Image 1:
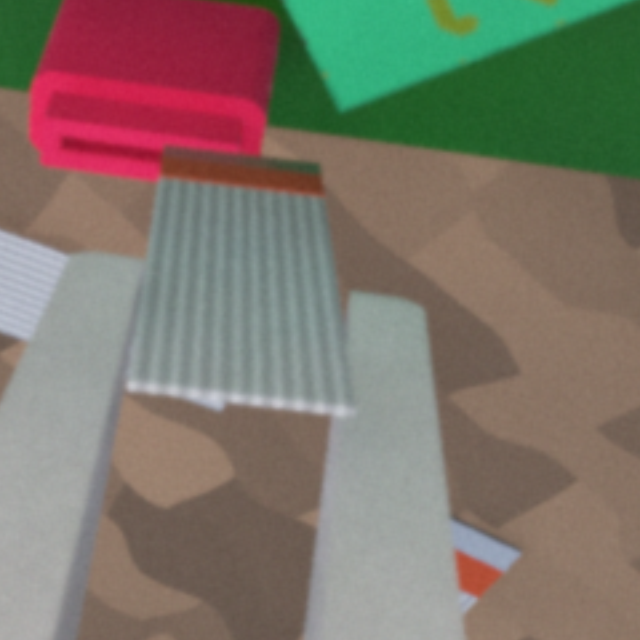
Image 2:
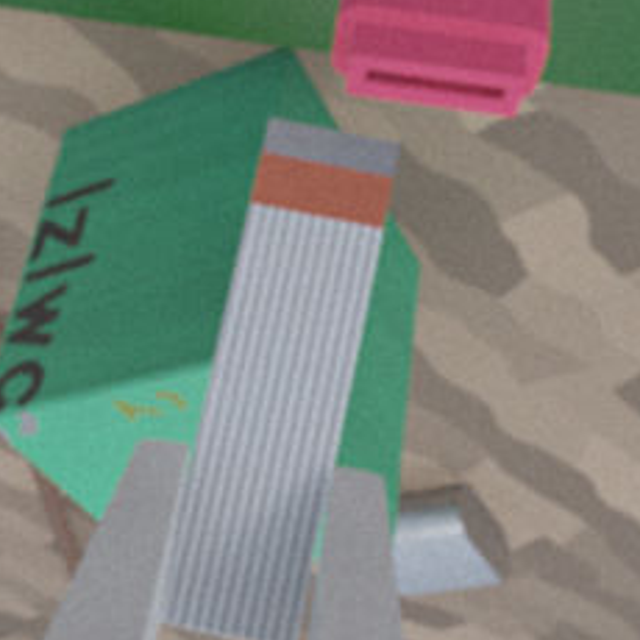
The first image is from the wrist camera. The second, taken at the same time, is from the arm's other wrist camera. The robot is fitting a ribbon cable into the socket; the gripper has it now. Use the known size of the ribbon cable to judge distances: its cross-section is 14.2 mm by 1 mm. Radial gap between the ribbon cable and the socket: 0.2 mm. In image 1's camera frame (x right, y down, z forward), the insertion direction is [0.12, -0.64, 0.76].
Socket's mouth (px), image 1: [138, 155]
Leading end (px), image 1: [241, 158]
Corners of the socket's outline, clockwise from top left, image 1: [61, 137], [216, 159], [215, 172], [61, 150]
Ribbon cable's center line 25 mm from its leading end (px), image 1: [241, 245]
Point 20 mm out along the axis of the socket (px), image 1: [106, 278]
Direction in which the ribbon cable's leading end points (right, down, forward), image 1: [0.02, -0.40, 0.92]
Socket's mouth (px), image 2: [434, 86]
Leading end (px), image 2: [334, 133]
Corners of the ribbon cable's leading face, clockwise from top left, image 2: [270, 118], [400, 143], [399, 148], [269, 122]
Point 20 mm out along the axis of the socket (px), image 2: [420, 227]
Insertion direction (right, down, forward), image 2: [0.15, -0.87, 0.47]
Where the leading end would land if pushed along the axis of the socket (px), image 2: [339, 103]
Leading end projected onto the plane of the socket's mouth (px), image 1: [245, 132]

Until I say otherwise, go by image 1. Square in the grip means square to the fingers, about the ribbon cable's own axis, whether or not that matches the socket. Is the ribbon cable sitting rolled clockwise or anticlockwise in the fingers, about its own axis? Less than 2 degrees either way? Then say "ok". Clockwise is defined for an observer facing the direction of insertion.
ok

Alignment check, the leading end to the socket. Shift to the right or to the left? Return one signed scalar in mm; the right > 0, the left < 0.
-9.2

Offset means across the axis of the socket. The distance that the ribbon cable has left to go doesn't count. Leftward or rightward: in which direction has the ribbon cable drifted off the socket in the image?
Rightward

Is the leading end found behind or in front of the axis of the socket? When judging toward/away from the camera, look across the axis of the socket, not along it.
In front

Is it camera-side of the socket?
Yes.

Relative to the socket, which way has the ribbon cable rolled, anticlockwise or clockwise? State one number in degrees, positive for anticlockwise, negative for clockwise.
0

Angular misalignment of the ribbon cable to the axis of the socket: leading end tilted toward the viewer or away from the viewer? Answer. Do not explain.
Away

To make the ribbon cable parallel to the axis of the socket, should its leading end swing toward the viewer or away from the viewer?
Toward

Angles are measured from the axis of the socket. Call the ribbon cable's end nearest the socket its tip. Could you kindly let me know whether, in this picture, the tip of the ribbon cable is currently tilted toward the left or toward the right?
The tip is tilted toward the left.

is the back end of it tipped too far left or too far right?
right
